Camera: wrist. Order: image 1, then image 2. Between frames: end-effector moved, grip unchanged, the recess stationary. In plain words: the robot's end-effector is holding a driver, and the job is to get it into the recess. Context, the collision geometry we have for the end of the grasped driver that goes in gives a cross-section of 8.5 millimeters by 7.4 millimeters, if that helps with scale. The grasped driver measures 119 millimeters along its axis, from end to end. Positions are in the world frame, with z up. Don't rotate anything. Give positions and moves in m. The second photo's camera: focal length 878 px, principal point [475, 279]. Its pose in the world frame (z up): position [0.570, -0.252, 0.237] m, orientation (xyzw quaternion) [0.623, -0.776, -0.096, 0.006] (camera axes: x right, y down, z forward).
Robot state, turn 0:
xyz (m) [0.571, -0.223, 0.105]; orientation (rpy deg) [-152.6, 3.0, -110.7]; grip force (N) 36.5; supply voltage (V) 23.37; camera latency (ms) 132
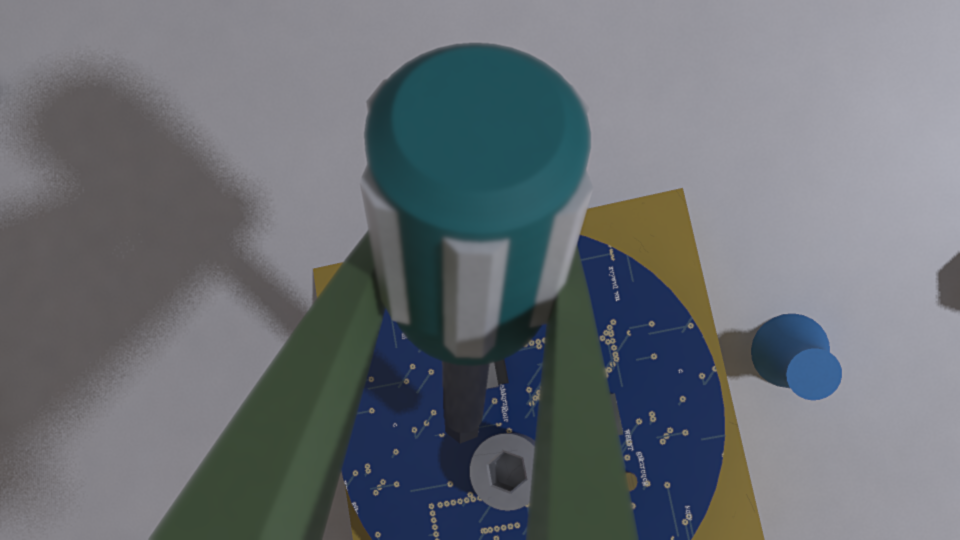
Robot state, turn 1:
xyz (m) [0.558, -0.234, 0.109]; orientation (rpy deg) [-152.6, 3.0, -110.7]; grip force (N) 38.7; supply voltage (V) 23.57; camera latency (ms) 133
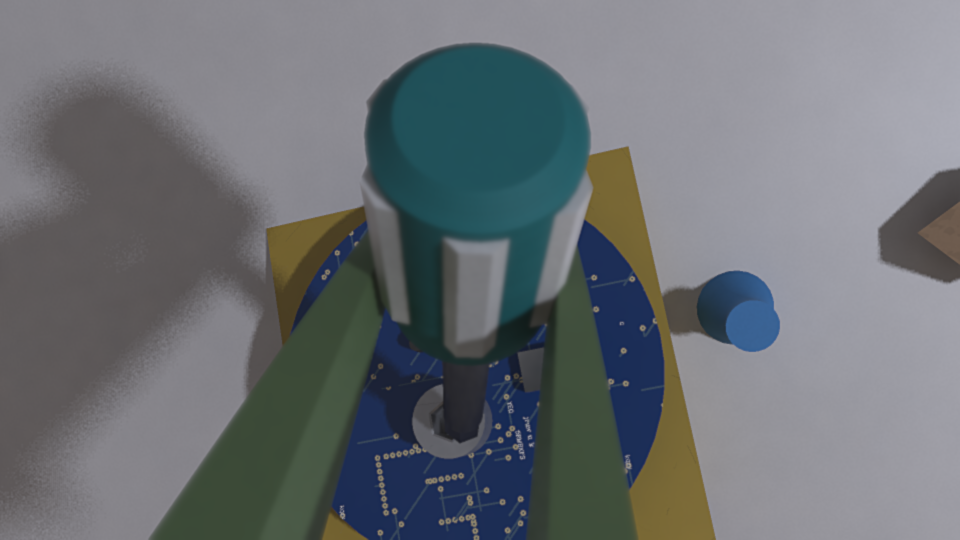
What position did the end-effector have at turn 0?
[0.571, -0.223, 0.105]

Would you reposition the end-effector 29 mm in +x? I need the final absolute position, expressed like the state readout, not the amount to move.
[0.587, -0.234, 0.109]

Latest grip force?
38.7 N

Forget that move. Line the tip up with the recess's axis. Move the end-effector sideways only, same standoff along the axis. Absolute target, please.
[0.560, -0.229, 0.108]
